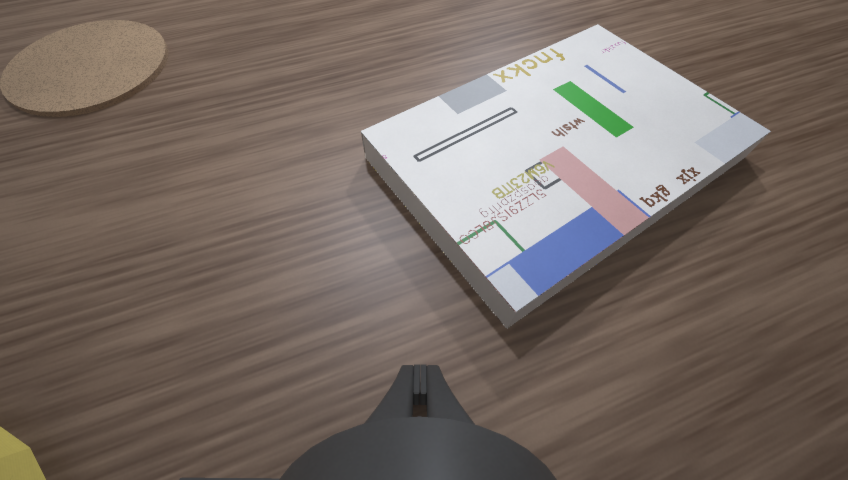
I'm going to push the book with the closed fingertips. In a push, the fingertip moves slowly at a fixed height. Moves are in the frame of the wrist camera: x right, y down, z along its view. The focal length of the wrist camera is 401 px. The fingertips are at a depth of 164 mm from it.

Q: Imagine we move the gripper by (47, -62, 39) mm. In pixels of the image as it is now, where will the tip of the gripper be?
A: (514, 223)

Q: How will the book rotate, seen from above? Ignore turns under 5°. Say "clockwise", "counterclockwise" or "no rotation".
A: no rotation

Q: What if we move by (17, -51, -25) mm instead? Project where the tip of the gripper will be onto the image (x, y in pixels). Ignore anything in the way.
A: (468, 247)

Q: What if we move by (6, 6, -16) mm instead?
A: (436, 400)
